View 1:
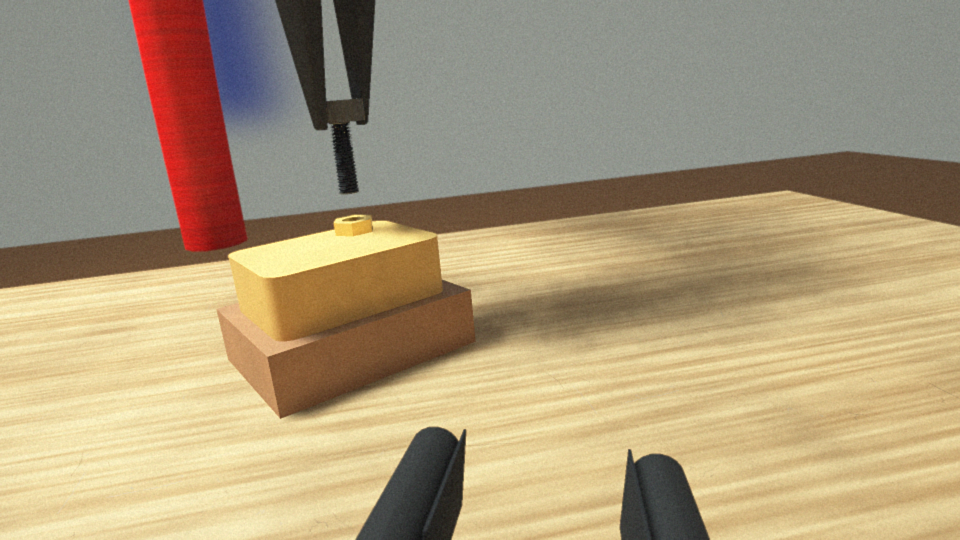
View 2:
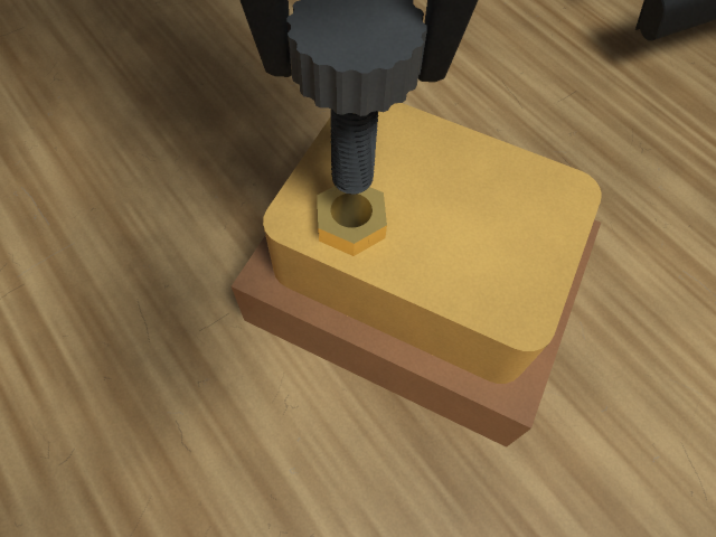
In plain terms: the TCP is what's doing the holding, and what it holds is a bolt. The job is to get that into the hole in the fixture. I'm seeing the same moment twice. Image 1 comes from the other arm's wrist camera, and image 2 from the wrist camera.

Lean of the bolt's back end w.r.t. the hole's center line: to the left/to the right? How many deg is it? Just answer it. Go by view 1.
0°
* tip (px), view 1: [349, 192]
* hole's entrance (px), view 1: [352, 219]
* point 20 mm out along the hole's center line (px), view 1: [346, 178]
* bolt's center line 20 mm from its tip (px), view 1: [343, 150]
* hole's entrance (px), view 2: [351, 210]
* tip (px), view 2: [352, 178]
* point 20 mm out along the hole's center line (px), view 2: [353, 160]
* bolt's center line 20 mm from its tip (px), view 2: [354, 118]
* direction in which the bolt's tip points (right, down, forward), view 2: [-0.03, 0.48, 0.88]
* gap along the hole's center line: 13.1 mm
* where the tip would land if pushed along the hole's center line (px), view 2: [351, 209]
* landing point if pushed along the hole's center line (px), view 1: [353, 219]
